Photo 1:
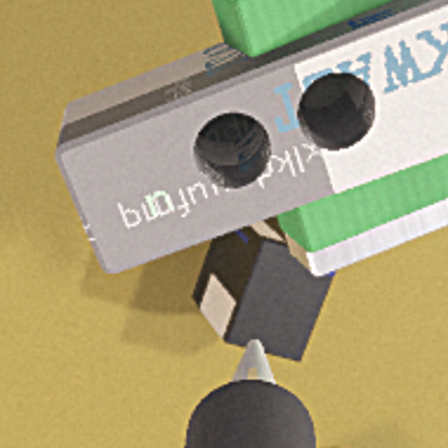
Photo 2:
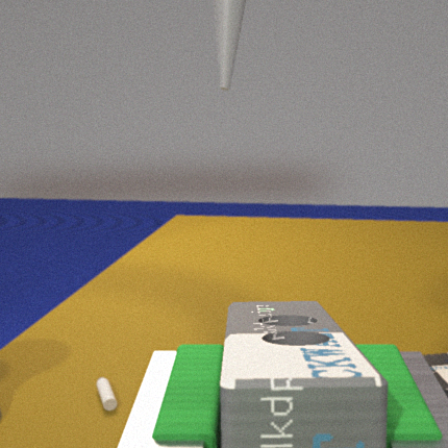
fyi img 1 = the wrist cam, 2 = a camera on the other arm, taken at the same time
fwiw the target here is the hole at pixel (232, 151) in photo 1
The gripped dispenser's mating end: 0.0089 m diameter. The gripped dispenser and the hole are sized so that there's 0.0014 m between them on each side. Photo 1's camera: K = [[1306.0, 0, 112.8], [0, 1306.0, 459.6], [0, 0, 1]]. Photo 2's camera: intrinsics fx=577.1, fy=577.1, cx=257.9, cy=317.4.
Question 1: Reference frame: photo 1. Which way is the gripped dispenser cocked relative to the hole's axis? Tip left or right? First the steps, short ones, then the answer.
Tip at (254, 345)
20 mm back along its center line: (251, 410)
If it were straight, that would be at (266, 417)
The difference has a component of 13.6 px left
At about 8.92 px/mm, that's 13.6 / 8.92 = 1.5 mm
Its back end leans asin(1.5 / 20) = 4° that way, so its tip points right
Answer: Right

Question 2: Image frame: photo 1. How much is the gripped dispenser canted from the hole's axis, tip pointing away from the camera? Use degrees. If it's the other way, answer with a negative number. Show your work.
If it were straight, the gripped dispenser would be seen about 24° from end-on
It's seen about 21° from end-on
Its back end leans 24 - 21 = 3° closer to the camera, so its tip points farther from the camera
Answer: +3

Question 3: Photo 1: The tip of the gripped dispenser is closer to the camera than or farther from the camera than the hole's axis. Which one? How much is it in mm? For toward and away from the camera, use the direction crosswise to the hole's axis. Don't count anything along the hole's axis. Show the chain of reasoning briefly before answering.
Photo 1: tip at (254, 345), hole at (232, 151)
Photo 2: tip at (224, 89), hole at (287, 320)
Let g be the gap along the axis, d the offset away from photo 1's camera, and s the offset to the right in photo 1
s ≈ -1.9 mm
In photo 1 it looks 24.1 mm out along the axis: 0.28 g + 0.96 d + 0.02 s = 24.1
In photo 2 it looks 44.4 mm out along the axis: 0.98 g + 0.01 d - 0.19 s = 44.4
Solving: g = 44.8 mm, d = 12.1 mm
Answer: Farther, 12.1 mm
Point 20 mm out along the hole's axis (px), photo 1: (240, 190)
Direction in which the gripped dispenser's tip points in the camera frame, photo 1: [0.11, -0.44, 0.89]
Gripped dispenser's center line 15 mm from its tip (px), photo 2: (229, 6)
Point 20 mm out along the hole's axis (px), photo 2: (287, 219)
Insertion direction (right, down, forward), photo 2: [0.01, 0.98, 0.18]
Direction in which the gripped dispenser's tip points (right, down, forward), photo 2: [-0.06, 0.99, 0.11]
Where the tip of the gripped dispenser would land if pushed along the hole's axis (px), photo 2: (228, 317)
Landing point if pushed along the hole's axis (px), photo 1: (234, 229)
